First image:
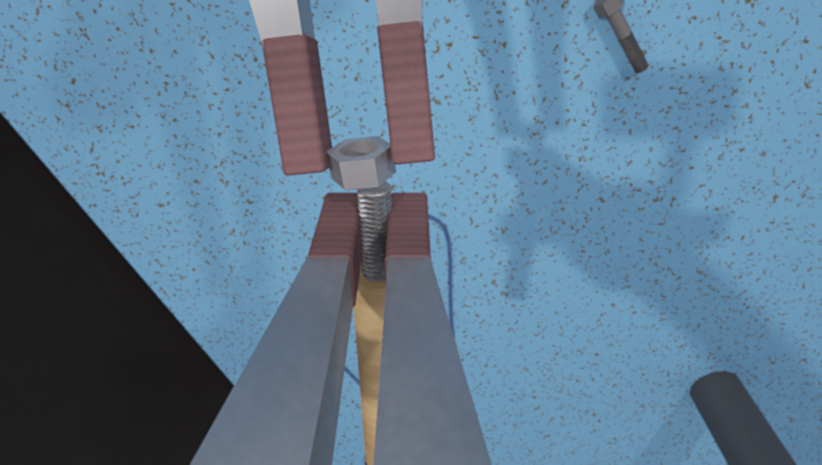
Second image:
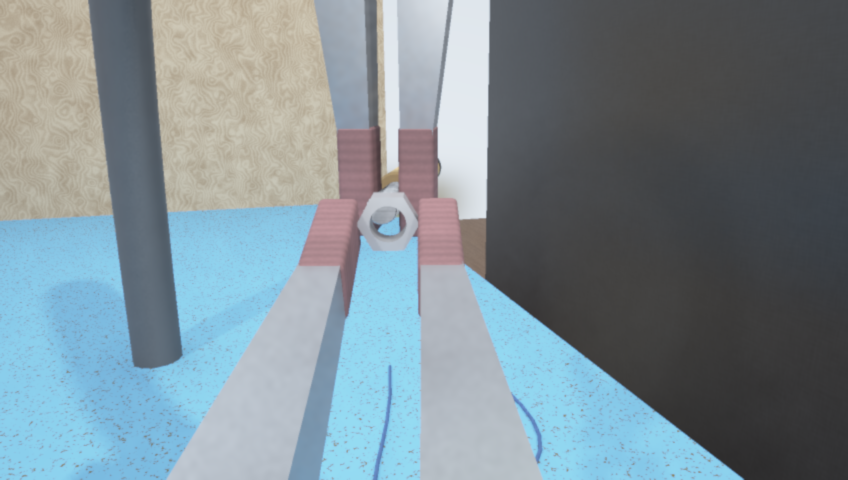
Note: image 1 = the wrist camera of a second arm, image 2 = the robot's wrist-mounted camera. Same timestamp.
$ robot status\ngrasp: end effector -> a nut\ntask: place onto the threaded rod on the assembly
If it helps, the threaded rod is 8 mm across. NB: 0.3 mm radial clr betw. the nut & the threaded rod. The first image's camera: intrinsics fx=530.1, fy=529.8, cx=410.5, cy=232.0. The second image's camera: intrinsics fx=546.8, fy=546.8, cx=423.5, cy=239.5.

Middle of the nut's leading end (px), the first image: (363, 176)
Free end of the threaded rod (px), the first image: (373, 186)
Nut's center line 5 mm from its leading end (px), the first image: (360, 156)
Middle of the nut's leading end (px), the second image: (389, 218)
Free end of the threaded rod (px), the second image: (381, 209)
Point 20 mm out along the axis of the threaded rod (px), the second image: (364, 225)
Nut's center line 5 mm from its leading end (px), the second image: (388, 222)
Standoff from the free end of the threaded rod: 0.2 cm
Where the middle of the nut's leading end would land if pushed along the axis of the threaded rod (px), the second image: (390, 216)
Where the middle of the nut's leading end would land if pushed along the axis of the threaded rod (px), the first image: (364, 182)
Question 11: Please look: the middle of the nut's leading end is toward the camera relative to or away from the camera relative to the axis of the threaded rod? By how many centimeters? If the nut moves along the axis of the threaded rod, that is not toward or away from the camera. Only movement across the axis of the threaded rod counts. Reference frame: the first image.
Away, 0.2 cm
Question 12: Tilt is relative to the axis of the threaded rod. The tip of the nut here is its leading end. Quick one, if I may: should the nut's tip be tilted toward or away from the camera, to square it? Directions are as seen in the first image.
Away
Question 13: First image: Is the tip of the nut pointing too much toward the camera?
Yes
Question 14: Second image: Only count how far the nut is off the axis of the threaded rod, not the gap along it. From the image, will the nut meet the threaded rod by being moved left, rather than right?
Yes
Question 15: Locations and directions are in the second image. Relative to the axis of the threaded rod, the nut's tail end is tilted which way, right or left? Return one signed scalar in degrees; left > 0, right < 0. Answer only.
-6.2
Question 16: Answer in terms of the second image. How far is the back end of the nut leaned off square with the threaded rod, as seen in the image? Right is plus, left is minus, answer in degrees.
6.2°
